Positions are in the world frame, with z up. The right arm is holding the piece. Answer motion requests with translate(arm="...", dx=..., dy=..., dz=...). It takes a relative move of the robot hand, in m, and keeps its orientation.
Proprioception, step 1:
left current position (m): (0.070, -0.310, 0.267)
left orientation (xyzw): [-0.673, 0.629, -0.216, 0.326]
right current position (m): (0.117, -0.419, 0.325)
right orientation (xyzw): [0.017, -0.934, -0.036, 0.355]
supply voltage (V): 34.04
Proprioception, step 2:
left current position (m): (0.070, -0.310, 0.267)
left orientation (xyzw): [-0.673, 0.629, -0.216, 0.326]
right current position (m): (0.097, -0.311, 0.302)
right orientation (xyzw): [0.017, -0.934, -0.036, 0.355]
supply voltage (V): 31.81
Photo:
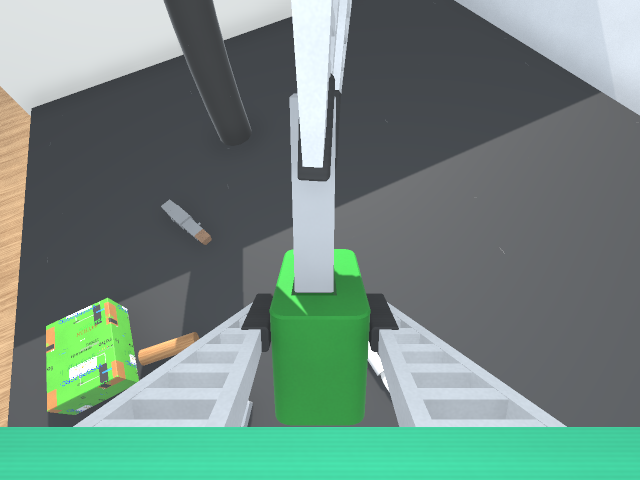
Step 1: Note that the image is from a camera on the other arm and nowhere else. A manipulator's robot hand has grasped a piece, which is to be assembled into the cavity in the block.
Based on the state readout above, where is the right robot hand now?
(0.097, -0.311, 0.302)
